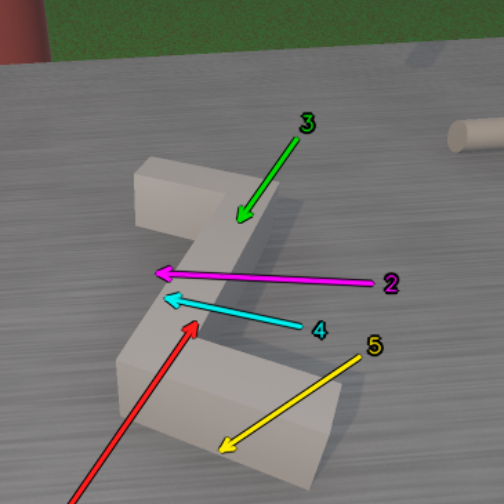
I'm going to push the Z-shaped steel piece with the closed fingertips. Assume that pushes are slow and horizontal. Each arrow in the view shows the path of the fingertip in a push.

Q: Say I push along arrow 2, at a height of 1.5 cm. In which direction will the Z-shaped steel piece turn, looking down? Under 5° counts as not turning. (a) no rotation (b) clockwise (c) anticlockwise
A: c
